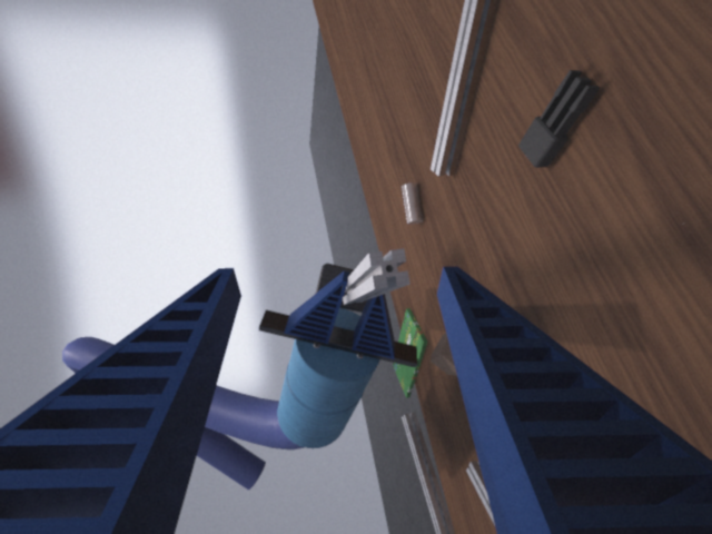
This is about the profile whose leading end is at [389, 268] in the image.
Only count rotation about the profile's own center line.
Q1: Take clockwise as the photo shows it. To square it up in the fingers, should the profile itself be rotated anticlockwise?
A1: No

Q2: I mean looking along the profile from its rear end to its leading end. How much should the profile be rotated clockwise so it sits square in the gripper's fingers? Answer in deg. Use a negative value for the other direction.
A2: -22

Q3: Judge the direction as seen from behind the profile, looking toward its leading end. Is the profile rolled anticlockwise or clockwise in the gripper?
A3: Clockwise

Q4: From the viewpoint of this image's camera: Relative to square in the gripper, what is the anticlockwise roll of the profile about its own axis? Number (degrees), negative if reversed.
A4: 22
